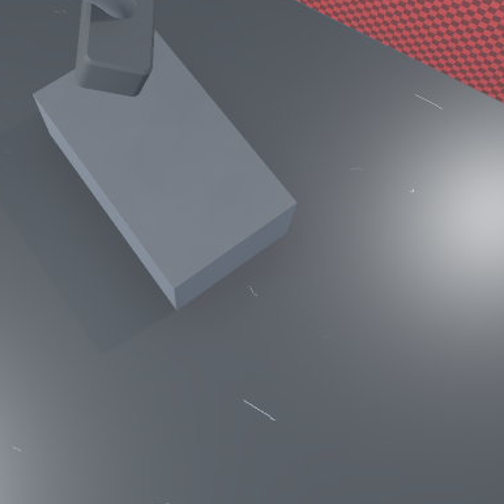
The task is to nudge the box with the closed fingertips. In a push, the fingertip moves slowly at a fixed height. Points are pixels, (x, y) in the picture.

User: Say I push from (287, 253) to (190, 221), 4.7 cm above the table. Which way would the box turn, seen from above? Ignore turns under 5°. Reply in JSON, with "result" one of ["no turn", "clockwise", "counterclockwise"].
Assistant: {"result": "clockwise"}
